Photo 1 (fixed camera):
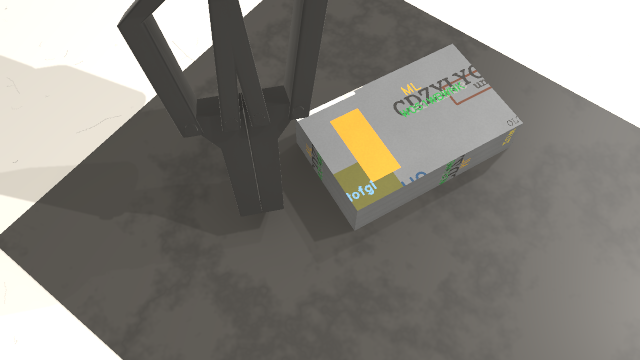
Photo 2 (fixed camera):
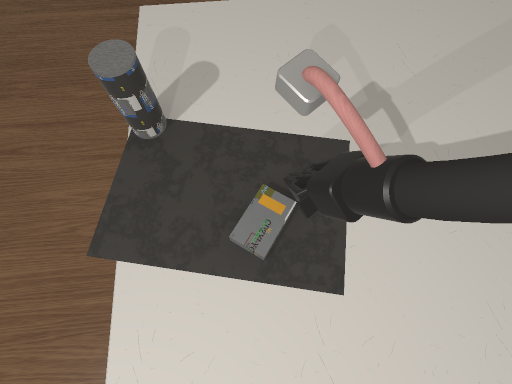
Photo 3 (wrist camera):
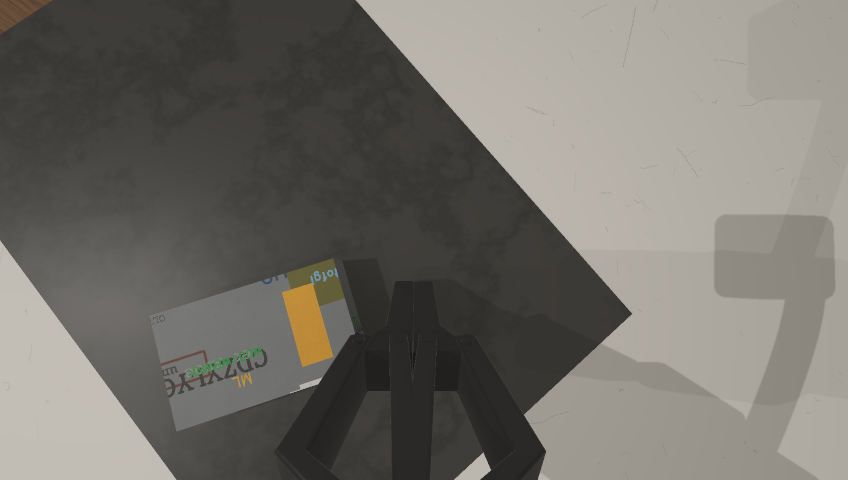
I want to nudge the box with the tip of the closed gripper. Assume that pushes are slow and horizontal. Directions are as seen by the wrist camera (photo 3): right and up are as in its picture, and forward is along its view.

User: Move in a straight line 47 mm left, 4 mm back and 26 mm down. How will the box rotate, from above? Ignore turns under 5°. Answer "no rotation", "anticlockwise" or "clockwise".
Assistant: clockwise

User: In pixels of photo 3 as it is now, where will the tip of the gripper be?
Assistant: (314, 354)

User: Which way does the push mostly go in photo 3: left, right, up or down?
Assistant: left
